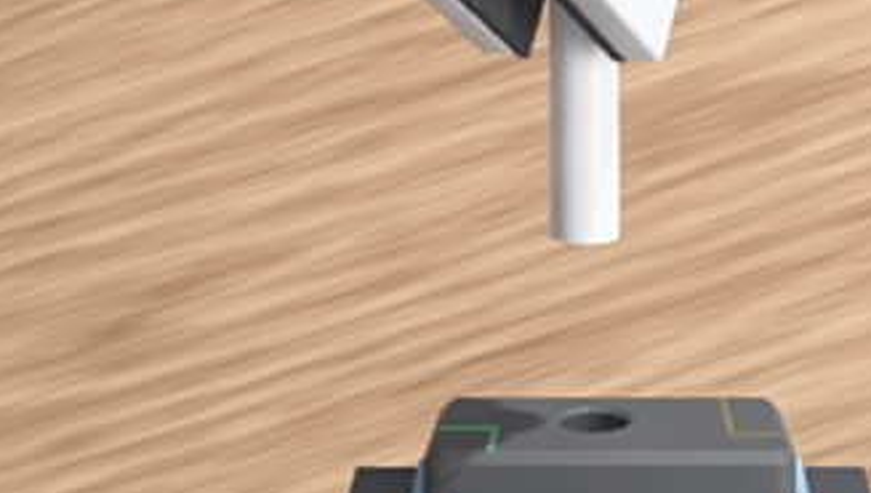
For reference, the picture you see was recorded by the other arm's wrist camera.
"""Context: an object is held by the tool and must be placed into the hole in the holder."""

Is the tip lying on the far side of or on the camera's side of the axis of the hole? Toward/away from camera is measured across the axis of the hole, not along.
camera's side

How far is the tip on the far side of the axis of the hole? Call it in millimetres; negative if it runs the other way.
-3.8

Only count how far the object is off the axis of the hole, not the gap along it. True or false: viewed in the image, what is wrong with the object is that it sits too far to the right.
False

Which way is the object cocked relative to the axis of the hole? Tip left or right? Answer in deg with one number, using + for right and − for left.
0
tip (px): (583, 236)
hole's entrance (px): (594, 418)
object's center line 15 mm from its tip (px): (583, 94)
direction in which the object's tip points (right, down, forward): [0.00, 1.00, 0.02]
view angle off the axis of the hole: 71 degrees
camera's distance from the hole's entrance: 15.8 cm
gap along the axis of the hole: 20.7 mm
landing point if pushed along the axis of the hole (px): (583, 431)
